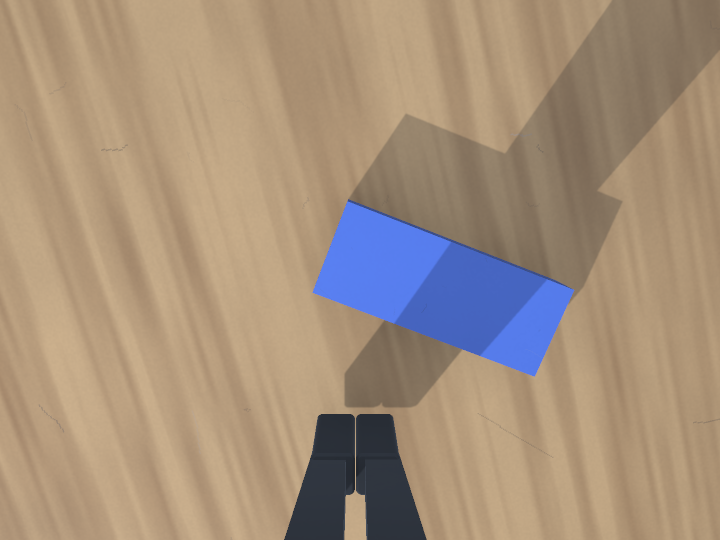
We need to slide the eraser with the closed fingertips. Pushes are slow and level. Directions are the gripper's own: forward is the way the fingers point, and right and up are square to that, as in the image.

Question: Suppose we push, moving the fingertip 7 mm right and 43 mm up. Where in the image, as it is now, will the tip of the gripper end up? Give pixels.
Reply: (387, 253)

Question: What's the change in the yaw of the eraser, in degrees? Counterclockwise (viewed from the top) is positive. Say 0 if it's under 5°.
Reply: -36

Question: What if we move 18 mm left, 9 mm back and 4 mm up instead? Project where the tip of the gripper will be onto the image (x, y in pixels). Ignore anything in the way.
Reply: (276, 431)

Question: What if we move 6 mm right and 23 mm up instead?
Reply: (382, 339)
